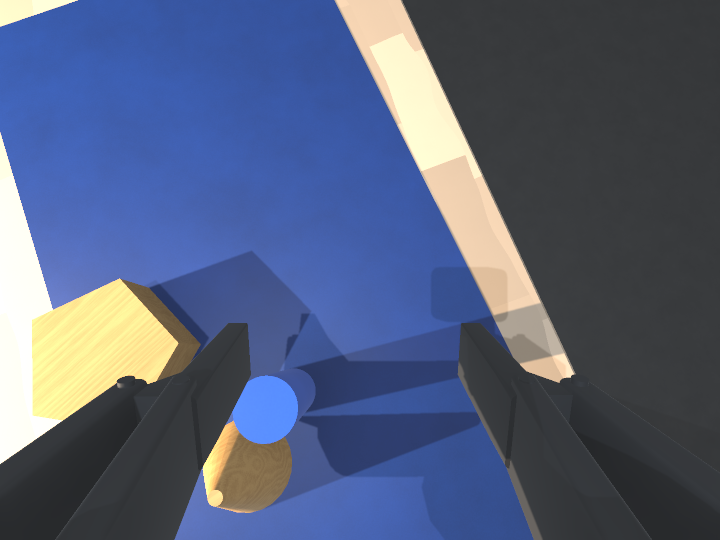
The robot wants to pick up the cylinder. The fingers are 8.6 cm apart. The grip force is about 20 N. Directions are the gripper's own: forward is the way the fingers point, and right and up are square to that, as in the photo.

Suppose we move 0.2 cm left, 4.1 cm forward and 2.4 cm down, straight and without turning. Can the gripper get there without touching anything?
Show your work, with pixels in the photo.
Path of the gripper's tip: (354, 349) to (351, 359)
Height above the table: 8.7 cm to 4.0 cm
After 0.6 cm, a finger hits the cylinder at (251, 379).
Answer: No.
